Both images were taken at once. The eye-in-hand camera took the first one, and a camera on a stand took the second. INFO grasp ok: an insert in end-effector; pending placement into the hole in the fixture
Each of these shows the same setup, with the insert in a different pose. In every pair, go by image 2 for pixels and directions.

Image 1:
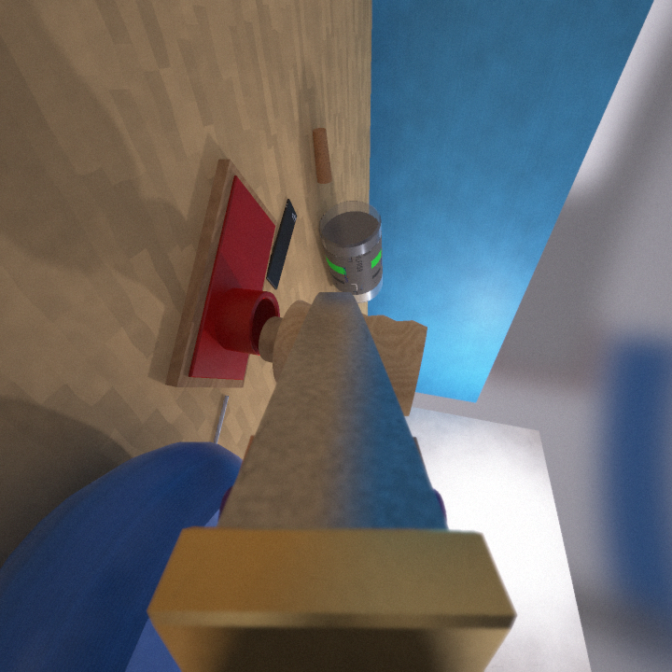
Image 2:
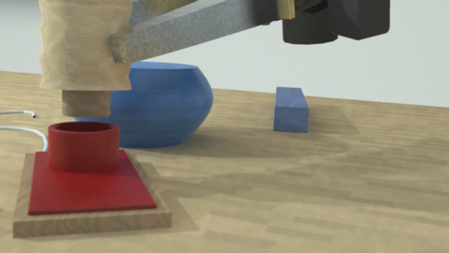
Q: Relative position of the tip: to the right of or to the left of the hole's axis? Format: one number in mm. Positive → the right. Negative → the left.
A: 1.1

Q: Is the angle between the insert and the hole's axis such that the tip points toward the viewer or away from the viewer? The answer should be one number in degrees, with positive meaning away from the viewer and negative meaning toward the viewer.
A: -4

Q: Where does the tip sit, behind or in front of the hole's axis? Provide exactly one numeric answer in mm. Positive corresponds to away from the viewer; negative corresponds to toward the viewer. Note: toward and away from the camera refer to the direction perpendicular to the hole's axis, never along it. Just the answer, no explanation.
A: 7.4

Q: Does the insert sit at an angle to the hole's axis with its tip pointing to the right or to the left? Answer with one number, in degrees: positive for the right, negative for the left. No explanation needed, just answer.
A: 0
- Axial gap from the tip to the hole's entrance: 4.3 mm

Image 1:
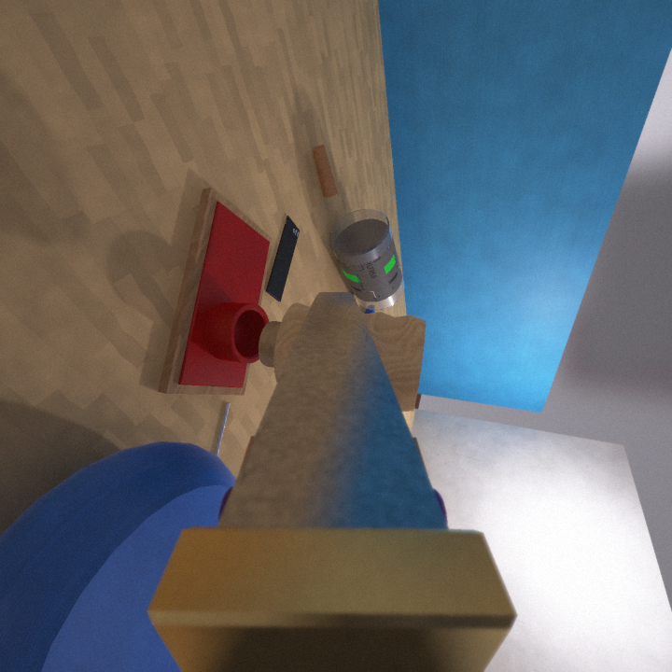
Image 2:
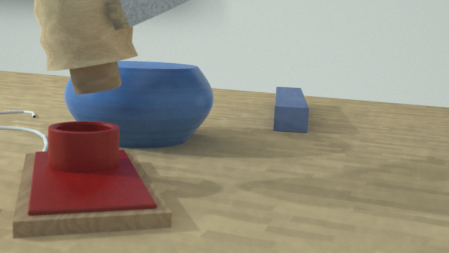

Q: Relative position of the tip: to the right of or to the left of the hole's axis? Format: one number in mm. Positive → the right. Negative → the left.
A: 6.6

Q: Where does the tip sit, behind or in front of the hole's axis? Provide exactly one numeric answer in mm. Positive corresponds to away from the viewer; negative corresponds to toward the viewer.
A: 5.5

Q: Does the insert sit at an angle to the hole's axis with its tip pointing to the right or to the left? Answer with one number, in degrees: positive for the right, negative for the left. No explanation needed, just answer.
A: 11
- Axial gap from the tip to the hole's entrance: 17.3 mm

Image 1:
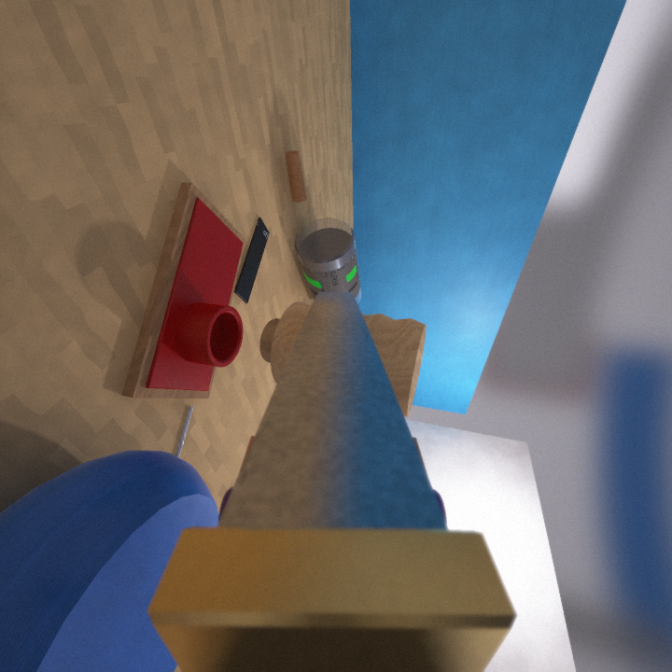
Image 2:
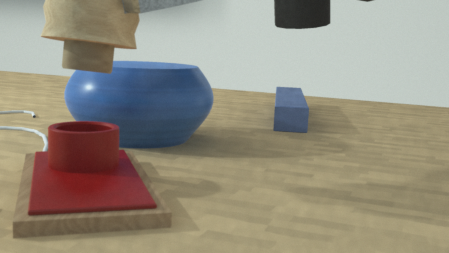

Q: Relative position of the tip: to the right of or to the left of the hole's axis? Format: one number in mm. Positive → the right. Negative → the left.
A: 1.2

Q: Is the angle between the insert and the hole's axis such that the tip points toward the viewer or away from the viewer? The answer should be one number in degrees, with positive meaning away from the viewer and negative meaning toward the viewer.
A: -4

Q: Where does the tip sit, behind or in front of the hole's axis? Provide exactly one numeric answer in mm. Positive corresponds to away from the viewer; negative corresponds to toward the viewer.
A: -1.5

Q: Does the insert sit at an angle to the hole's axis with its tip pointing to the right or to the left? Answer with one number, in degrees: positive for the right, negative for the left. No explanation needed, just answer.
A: -5
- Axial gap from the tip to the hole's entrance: 26.7 mm

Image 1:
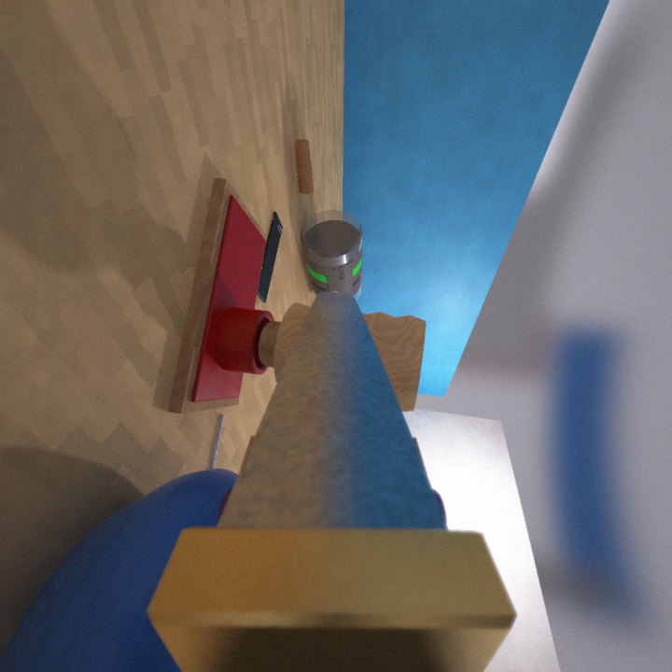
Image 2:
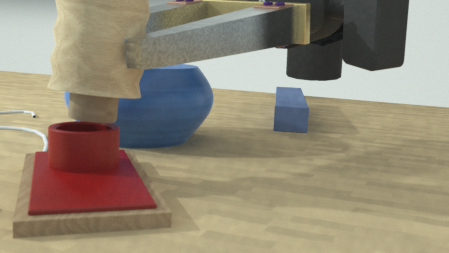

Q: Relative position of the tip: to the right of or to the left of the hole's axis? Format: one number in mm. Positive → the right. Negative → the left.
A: 3.7

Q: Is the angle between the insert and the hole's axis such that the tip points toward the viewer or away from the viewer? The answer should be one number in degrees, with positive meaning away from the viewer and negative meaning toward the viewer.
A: -2

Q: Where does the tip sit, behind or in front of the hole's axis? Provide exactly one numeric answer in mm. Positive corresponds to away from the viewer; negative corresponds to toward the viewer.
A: 0.6

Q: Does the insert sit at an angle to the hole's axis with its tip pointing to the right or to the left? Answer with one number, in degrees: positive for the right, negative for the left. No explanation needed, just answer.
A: -6
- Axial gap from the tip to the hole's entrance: 3.5 mm

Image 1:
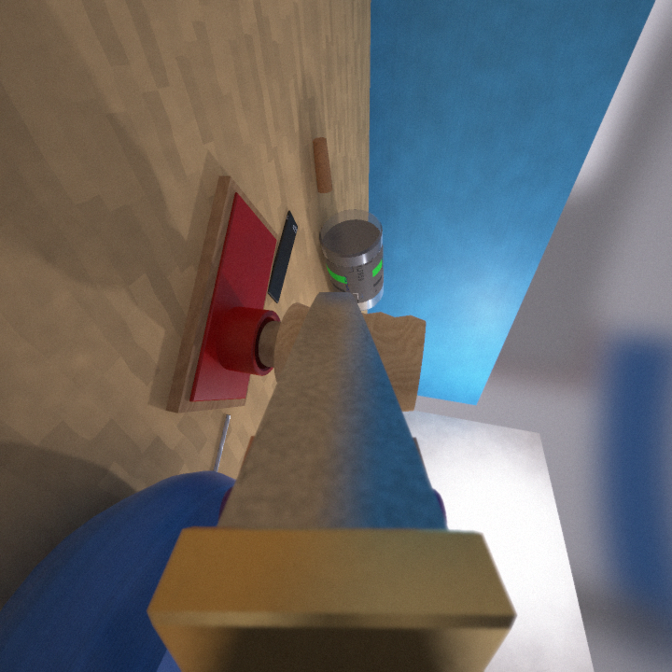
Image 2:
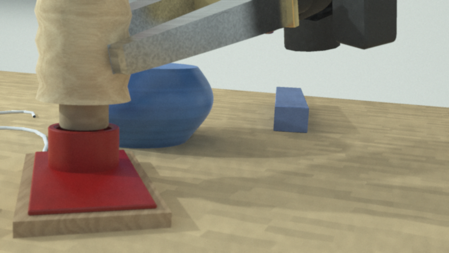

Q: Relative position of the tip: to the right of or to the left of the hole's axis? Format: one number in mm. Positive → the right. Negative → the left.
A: 0.0

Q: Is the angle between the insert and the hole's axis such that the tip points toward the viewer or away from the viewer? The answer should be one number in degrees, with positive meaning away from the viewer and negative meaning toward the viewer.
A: 0

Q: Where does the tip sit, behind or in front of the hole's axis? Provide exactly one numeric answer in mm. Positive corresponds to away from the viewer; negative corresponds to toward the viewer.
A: 0.0

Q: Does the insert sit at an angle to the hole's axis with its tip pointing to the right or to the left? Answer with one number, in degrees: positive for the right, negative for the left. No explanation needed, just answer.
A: 0
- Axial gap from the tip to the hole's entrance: 0.1 mm

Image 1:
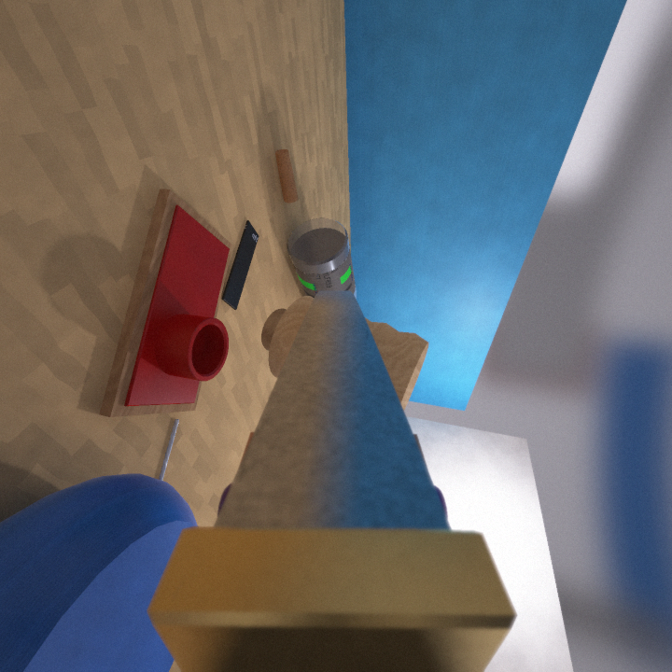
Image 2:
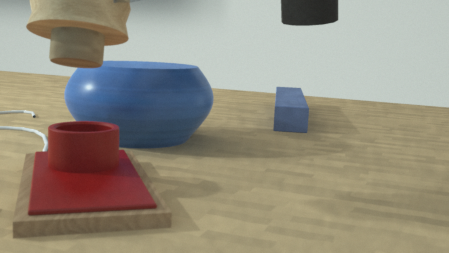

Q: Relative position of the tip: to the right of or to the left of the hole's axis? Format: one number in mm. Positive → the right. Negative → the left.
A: -3.6

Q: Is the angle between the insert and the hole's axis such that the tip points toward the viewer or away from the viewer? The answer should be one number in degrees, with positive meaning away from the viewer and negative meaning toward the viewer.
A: -14

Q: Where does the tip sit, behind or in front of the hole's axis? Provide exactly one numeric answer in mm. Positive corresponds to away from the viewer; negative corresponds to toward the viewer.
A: -16.1

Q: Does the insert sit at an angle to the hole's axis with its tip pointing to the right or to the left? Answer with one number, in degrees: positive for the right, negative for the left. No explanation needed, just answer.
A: -4
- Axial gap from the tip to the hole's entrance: 31.1 mm
